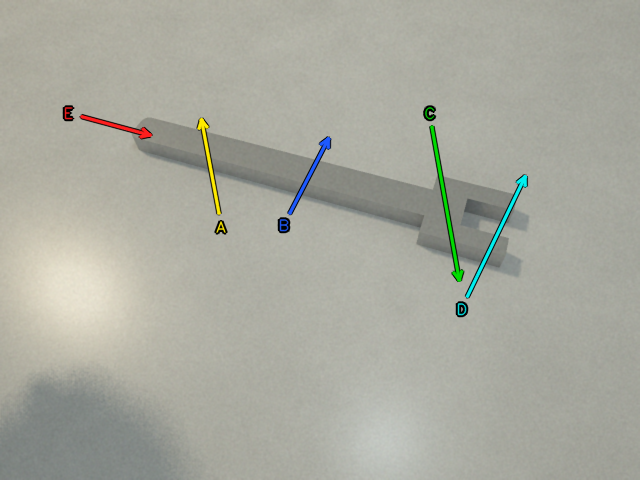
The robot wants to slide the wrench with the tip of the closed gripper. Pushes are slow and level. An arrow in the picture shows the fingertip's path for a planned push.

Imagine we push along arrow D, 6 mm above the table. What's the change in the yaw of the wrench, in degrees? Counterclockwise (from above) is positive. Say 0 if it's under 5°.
25
